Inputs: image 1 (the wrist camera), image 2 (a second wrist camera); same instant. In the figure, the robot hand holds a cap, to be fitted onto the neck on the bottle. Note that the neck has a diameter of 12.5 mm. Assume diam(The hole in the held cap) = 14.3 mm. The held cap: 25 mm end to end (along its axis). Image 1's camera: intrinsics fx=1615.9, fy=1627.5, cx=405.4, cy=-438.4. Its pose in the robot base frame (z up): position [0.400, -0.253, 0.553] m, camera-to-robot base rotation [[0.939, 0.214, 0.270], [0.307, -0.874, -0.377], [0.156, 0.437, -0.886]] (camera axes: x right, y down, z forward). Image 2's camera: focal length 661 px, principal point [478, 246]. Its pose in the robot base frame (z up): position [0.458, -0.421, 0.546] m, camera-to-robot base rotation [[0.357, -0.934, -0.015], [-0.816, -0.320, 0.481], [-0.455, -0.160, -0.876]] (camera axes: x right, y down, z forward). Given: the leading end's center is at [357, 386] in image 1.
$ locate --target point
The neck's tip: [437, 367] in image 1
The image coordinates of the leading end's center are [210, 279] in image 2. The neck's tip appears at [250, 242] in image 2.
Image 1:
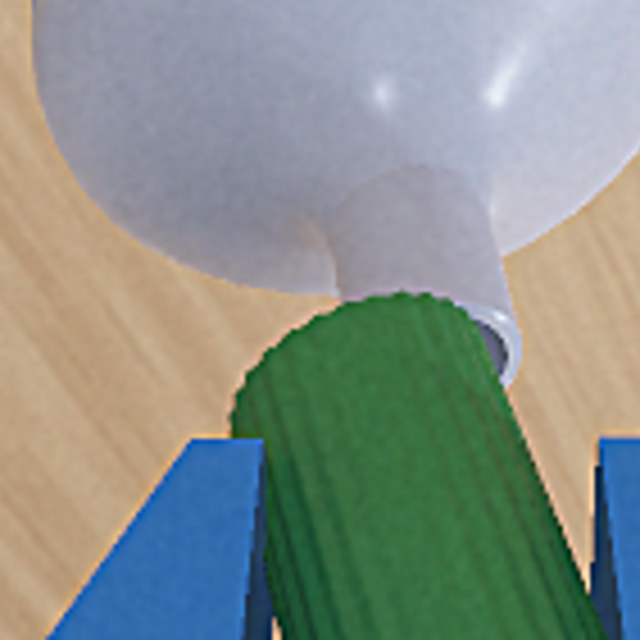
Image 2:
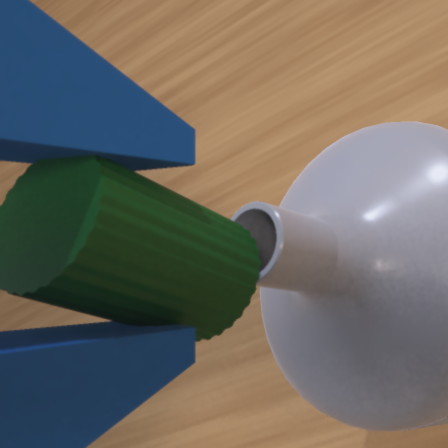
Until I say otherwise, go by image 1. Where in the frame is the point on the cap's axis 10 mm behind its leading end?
[404, 527]
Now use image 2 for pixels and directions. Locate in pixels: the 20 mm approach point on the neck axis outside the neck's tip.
[125, 215]
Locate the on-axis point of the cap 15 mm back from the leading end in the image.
[121, 246]
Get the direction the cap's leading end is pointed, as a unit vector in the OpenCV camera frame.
[0.39, 0.32, 0.86]
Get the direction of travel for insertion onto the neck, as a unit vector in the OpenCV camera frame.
[0.45, 0.16, 0.88]
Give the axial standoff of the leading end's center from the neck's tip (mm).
3
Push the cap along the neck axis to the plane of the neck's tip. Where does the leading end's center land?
[227, 282]
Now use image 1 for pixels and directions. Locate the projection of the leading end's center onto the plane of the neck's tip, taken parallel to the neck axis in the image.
[351, 344]
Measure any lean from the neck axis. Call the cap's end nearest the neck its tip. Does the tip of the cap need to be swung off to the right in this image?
Yes.
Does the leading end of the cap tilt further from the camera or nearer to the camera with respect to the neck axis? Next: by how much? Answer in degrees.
4° nearer
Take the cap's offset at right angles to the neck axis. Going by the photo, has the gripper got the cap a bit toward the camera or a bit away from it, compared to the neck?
A bit toward the camera, 4 mm.
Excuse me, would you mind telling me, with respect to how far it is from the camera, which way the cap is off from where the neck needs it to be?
Too near the camera
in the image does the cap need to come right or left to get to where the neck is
right
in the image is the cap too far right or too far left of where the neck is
too far left
